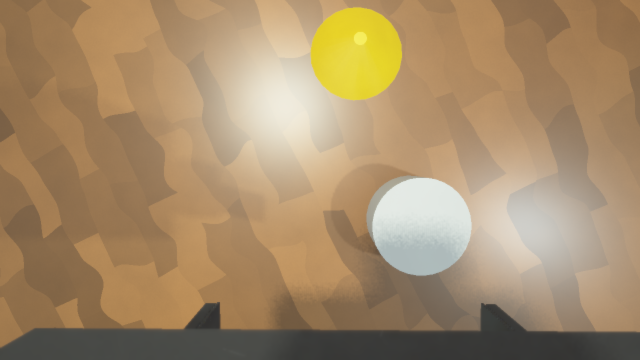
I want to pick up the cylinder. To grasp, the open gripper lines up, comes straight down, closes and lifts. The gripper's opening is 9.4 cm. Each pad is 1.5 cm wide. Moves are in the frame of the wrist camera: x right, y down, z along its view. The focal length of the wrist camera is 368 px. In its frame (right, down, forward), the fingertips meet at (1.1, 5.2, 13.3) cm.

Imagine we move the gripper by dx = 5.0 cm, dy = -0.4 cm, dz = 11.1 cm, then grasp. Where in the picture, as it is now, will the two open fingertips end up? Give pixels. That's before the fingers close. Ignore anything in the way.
(340, 252) and (482, 252)

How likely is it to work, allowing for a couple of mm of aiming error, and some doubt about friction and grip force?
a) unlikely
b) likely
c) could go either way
c
